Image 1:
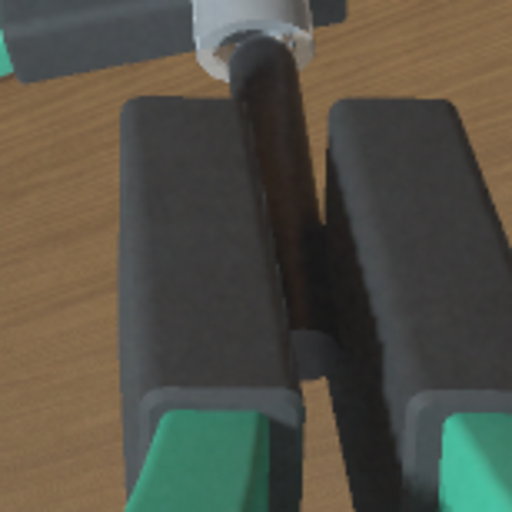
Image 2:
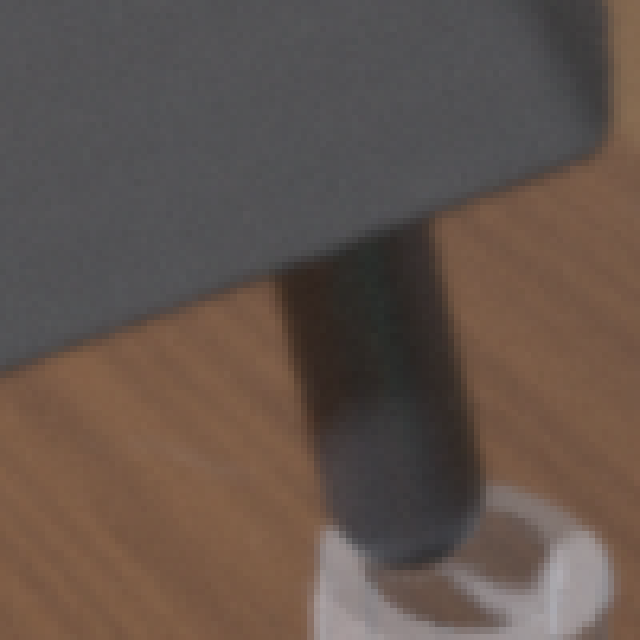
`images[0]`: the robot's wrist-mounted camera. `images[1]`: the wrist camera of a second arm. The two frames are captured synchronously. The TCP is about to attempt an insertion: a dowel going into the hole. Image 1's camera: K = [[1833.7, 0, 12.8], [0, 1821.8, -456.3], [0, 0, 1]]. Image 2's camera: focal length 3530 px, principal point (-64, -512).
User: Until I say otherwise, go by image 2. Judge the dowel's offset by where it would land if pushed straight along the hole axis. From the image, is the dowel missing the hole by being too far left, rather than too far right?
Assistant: Yes
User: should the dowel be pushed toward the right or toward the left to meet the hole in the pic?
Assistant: toward the right
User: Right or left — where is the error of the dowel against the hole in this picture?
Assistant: Left
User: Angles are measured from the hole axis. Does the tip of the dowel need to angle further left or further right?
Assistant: Further left
